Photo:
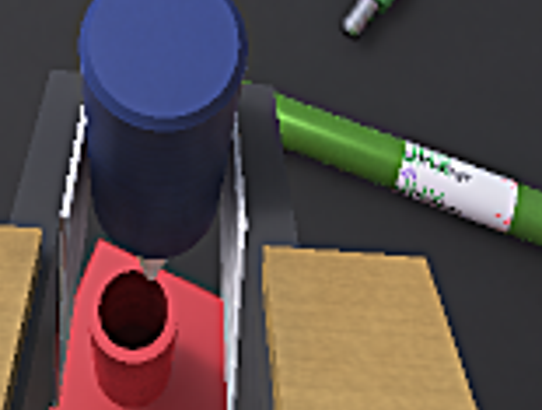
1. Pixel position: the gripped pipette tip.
(150, 272)
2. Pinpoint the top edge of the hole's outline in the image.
(133, 270)
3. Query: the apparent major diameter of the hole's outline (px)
80
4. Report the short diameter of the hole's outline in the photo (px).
70
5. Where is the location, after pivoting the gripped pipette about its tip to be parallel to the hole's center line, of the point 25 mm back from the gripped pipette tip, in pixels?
(153, 232)
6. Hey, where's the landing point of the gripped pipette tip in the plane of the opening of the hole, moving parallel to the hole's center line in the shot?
(149, 295)
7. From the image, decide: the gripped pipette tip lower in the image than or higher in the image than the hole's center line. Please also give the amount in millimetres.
2.2 mm higher
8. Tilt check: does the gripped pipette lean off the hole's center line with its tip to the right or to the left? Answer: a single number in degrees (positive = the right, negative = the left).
0.0
